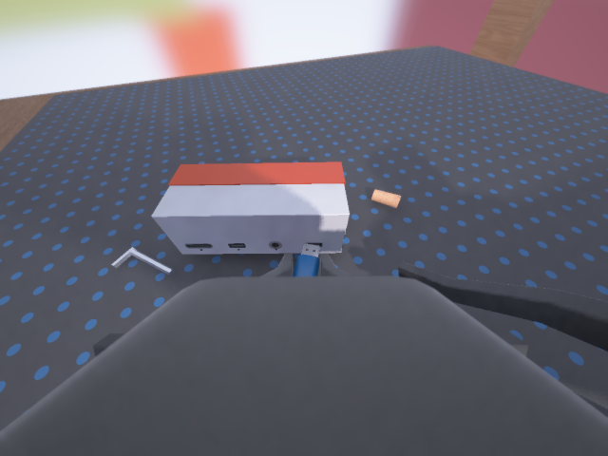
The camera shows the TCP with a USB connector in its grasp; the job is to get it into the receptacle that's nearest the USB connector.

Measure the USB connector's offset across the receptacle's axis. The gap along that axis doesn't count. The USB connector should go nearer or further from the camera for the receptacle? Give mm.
Further, 4 mm.
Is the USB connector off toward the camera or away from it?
toward
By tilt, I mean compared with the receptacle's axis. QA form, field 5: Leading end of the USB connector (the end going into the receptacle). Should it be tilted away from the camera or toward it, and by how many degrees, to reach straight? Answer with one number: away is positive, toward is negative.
-4°
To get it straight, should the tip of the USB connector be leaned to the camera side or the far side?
Lean it 4° to the camera side.
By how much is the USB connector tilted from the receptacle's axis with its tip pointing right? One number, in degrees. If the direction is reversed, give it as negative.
12
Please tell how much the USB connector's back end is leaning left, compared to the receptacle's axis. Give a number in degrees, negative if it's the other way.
12
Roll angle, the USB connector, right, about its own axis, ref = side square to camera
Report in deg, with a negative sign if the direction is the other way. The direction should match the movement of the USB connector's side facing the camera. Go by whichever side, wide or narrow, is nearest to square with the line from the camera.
-7
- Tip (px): (311, 246)
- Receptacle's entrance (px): (313, 244)
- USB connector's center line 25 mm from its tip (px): (305, 274)
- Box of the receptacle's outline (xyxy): [305, 242, 321, 246]
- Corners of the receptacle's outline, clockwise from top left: (305, 243), (321, 242), (321, 246), (305, 246)
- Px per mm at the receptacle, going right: 1.3
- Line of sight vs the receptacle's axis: 54 degrees
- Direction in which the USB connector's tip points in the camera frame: [0.21, -0.72, 0.66]
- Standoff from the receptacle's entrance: 4 mm
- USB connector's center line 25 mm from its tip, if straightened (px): (312, 276)
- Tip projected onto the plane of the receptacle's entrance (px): (311, 242)
